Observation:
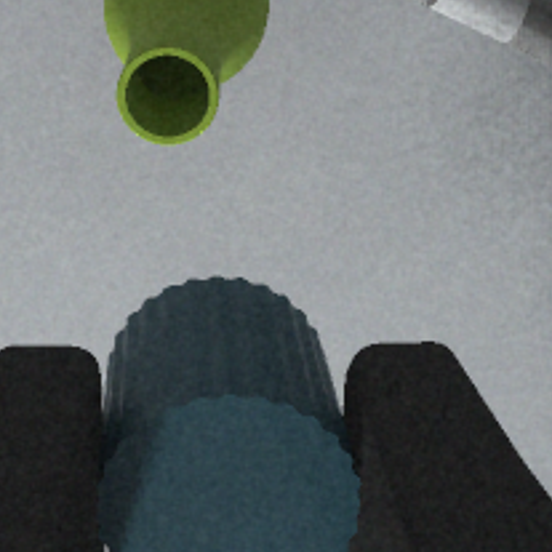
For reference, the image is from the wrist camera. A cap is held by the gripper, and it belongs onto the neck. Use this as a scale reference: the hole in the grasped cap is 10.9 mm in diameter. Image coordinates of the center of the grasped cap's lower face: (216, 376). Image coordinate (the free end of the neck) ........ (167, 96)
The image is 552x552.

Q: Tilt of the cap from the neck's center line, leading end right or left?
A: Left
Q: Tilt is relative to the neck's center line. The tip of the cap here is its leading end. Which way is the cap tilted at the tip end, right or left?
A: Left
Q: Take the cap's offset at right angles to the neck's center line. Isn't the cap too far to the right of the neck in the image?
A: Yes
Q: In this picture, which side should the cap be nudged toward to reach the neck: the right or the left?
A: It should be nudged toward the left.
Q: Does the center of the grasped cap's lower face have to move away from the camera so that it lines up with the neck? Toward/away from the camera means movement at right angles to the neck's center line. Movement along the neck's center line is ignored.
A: No
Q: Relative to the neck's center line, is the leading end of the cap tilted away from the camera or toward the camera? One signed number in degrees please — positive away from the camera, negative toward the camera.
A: 1
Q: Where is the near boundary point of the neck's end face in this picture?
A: (172, 46)
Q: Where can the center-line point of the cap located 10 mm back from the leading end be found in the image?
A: (223, 449)
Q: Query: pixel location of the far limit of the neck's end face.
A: (162, 145)
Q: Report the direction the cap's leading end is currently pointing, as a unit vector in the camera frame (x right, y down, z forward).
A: [-0.03, -0.20, 0.98]
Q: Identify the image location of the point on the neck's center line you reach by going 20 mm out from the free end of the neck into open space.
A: (154, 158)
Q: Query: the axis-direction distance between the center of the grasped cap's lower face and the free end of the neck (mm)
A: 41
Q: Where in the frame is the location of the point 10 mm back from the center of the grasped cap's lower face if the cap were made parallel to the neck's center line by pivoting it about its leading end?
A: (214, 451)
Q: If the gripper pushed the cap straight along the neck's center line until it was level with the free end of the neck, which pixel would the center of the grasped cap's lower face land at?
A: (222, 184)
